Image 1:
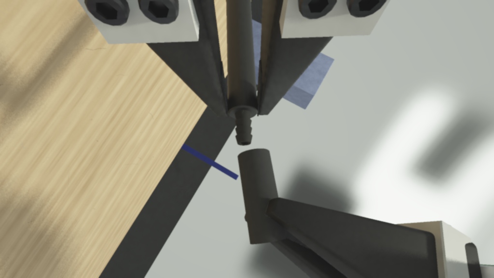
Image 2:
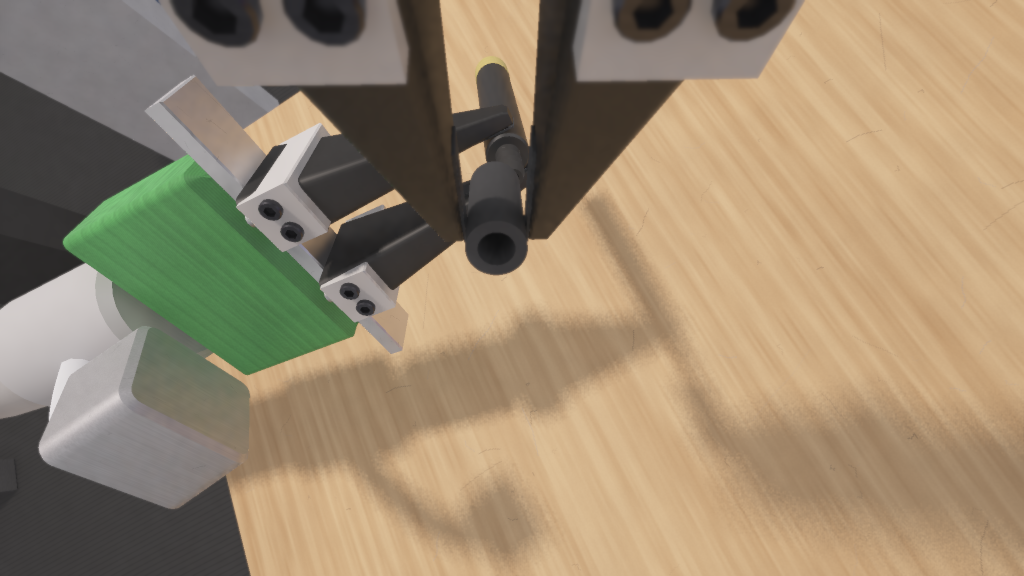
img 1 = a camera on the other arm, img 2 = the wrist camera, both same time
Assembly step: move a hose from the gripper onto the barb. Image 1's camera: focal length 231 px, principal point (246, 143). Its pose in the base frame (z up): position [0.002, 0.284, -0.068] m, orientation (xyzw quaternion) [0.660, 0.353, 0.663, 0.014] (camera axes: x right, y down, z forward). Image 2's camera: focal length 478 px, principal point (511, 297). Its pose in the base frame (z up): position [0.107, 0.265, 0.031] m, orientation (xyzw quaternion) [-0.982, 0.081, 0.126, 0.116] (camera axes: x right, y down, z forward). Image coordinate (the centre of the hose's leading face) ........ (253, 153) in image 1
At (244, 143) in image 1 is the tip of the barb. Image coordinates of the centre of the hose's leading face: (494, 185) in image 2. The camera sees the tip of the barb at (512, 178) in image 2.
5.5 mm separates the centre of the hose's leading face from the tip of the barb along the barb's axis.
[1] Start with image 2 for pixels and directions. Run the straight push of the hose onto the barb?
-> Not yet. Tilt the hose's back end 2 degrees right and 6 degrees away from the camera, pivoting on its leading end. Move the hose 4.7 mm right and 2.1 mm away from the camera. Then push it straight on.
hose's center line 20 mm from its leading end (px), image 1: (262, 207)
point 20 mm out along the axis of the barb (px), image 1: (246, 193)
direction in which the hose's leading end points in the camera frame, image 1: [-0.15, -0.93, 0.33]
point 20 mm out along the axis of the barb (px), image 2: (520, 220)
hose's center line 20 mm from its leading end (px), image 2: (495, 222)
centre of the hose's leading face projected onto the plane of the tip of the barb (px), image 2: (493, 174)
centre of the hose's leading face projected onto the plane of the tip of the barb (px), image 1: (252, 139)
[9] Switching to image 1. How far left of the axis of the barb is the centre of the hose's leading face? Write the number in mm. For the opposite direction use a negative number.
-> -3.4
